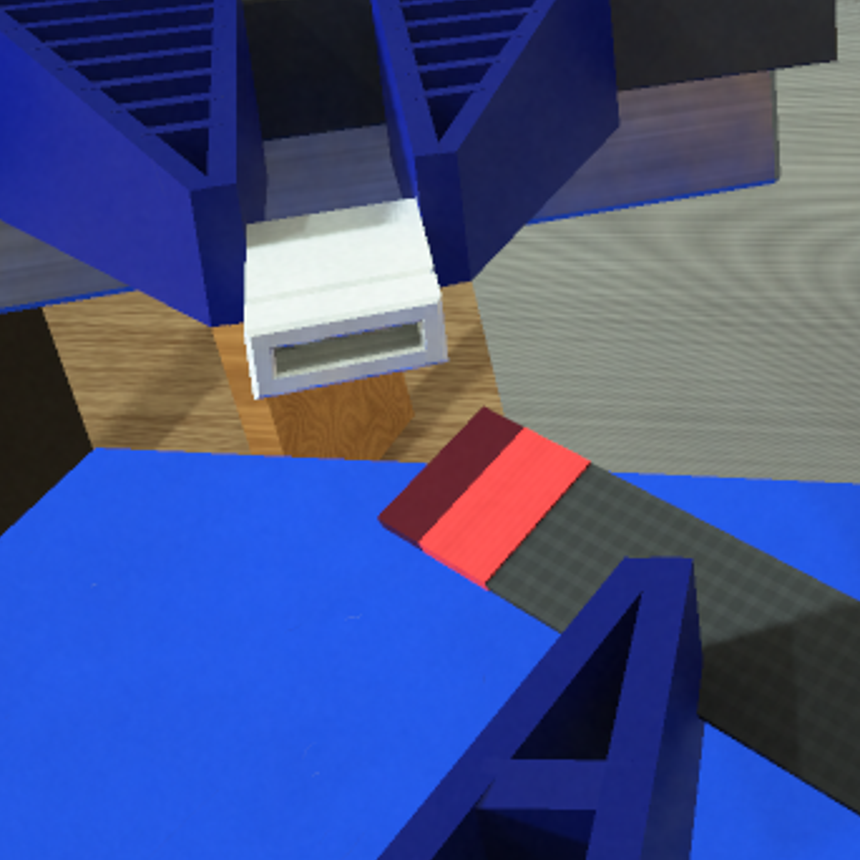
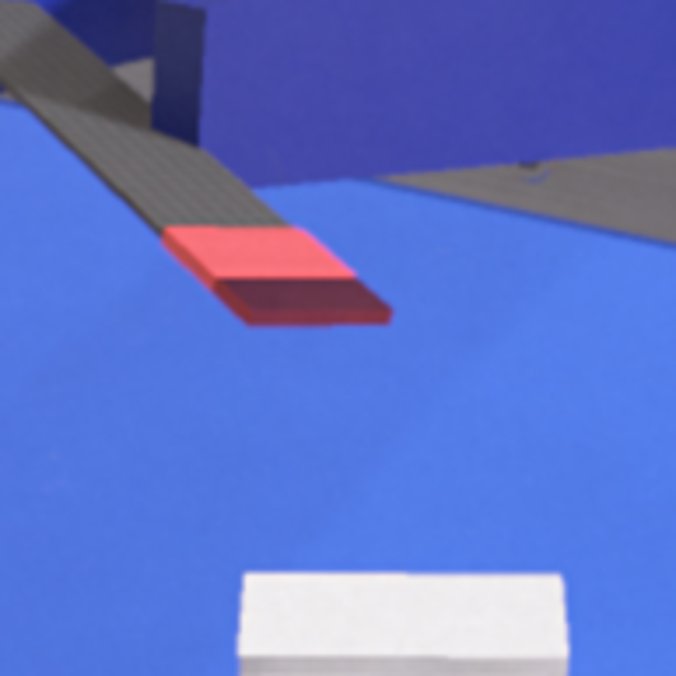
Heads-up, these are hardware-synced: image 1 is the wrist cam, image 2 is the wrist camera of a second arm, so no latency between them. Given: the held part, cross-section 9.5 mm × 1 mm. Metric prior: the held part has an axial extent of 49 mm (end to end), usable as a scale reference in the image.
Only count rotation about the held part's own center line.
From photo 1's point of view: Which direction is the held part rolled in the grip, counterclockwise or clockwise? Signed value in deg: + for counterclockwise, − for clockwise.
19.2
